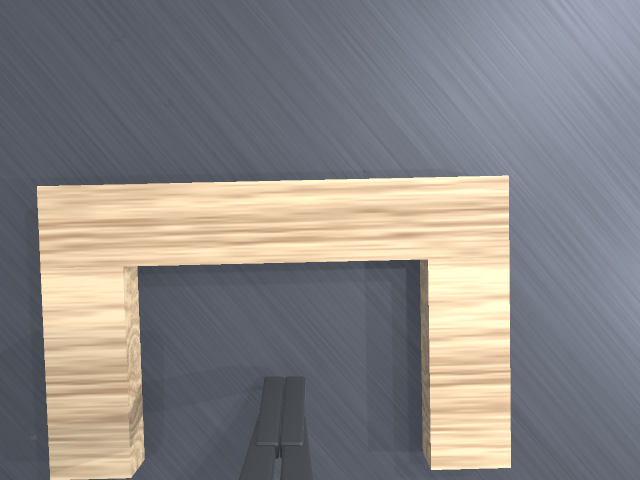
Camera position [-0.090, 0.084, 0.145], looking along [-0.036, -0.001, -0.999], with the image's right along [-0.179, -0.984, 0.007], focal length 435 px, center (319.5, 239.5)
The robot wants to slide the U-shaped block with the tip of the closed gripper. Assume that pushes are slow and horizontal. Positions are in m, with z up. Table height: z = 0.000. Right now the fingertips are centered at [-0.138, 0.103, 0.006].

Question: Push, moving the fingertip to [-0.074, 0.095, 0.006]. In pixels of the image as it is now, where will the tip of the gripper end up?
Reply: [271, 184]

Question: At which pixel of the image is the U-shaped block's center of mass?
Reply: [278, 290]

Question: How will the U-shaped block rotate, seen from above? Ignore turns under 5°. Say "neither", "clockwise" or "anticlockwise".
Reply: neither

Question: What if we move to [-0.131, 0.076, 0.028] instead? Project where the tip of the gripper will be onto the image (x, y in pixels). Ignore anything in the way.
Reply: [372, 369]

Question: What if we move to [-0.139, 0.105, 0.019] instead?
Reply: [274, 404]

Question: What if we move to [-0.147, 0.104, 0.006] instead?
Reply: [286, 409]
